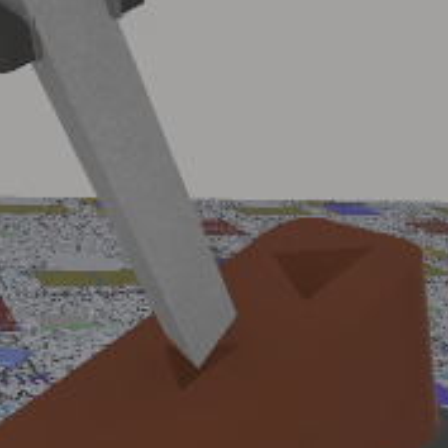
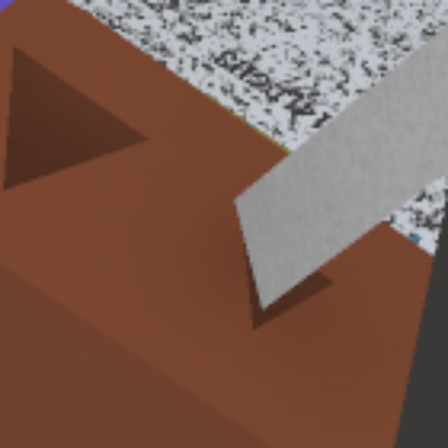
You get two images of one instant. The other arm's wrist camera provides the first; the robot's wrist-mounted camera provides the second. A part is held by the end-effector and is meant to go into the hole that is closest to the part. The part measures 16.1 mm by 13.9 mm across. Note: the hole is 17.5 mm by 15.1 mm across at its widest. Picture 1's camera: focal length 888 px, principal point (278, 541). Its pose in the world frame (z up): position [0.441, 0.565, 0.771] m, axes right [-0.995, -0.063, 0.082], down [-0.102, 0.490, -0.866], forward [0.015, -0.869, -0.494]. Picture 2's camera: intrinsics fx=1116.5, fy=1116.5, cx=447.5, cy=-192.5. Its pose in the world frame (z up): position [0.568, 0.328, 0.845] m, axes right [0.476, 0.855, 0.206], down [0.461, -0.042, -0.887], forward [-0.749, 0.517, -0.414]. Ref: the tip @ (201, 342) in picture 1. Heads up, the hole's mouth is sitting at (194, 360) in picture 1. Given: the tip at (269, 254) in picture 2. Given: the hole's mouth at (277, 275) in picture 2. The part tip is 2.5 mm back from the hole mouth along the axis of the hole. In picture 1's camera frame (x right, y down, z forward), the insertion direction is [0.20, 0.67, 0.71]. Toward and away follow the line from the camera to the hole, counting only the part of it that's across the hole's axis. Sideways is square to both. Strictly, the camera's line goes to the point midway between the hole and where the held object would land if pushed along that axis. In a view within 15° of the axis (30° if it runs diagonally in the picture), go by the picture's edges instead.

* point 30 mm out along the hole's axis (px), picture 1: (150, 226)
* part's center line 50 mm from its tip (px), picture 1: (95, 110)
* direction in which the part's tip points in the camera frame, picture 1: [0.28, 0.59, 0.76]
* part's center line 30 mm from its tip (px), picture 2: (404, 150)
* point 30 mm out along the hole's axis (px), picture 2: (389, 156)
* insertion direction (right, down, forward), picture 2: [-0.57, 0.71, 0.42]
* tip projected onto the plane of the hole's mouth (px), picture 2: (260, 264)
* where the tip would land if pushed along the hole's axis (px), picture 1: (204, 352)
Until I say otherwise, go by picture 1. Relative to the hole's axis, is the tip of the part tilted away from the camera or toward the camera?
away
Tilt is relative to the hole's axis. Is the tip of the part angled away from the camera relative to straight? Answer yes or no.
yes
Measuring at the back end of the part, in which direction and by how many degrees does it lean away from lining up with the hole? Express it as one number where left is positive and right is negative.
+6°
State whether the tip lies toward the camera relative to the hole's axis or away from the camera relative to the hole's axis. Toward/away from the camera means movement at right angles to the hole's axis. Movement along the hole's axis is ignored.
away
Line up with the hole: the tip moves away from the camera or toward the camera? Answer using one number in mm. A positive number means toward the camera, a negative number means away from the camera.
1.7
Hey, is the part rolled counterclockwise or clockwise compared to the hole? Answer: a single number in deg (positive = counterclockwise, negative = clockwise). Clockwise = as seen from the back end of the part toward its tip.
13
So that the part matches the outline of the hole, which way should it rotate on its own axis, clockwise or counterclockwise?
clockwise
